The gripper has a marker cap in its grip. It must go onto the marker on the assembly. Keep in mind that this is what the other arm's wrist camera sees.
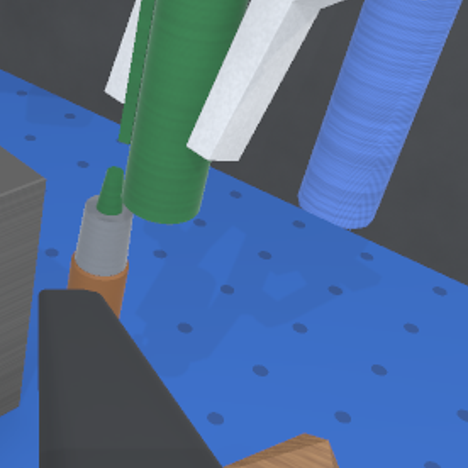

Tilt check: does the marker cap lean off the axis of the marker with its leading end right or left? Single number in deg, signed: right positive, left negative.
0.0
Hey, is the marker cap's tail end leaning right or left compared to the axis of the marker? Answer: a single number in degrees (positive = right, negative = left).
0.0
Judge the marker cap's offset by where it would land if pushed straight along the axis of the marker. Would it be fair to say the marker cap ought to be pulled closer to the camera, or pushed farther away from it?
pushed
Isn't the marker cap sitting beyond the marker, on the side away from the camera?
No
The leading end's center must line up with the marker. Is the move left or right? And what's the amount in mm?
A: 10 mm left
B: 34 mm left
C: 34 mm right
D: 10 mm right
A
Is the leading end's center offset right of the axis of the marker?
yes
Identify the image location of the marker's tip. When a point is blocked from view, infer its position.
(115, 170)
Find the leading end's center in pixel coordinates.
(160, 202)
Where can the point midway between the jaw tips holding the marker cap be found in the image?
(169, 124)
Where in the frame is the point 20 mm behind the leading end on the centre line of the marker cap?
(177, 115)
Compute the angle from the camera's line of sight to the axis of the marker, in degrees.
58.3°
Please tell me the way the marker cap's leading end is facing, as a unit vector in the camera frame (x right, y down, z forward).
[-0.09, 0.82, 0.57]
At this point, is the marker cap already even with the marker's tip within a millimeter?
yes
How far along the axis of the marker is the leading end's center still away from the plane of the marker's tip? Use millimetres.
1 mm
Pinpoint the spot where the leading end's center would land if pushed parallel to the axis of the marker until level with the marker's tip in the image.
(159, 204)
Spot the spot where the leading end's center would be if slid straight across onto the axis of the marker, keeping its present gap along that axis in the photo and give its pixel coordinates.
(115, 168)
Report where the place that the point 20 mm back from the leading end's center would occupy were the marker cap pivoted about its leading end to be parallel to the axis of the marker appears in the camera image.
(177, 115)
